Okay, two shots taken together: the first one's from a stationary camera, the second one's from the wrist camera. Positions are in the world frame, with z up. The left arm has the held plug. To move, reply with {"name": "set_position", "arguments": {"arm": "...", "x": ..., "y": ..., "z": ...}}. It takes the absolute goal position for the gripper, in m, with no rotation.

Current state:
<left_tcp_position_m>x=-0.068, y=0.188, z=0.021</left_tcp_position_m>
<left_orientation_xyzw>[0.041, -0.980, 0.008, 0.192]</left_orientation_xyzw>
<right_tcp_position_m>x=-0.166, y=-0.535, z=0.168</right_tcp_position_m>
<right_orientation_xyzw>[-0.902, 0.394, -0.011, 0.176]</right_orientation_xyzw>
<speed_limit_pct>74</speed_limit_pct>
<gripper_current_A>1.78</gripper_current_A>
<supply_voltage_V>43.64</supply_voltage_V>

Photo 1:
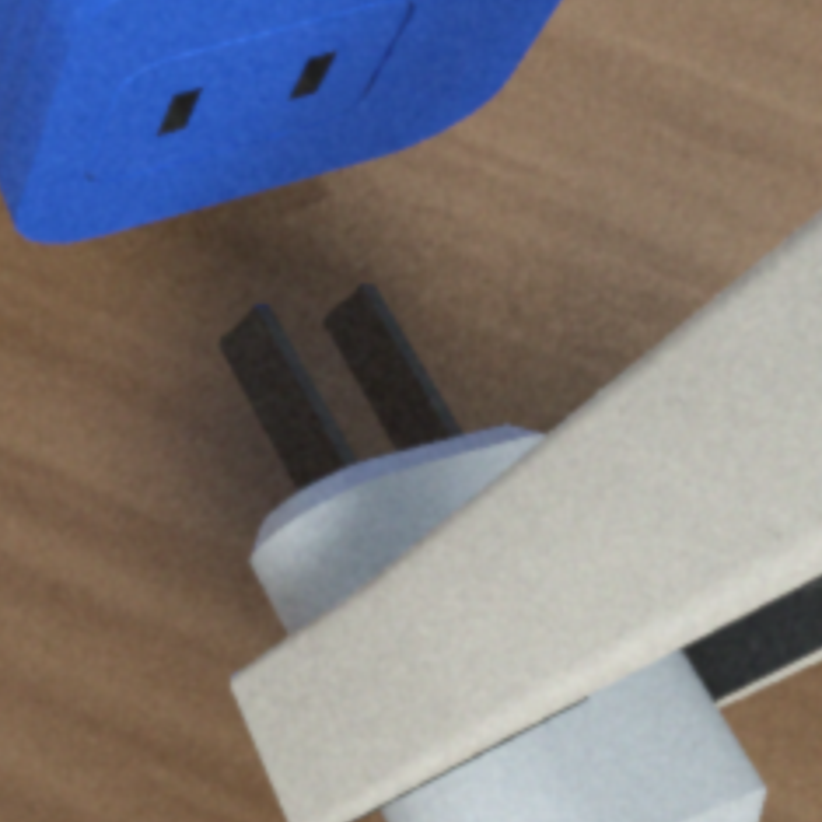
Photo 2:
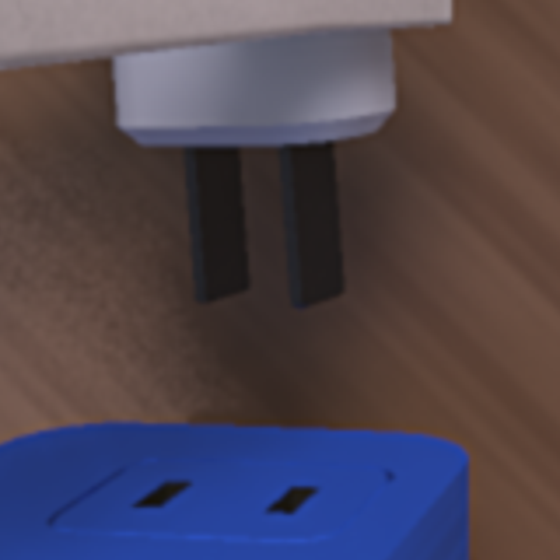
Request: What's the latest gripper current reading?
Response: 1.78 A

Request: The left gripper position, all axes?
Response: x=-0.068, y=0.188, z=0.021
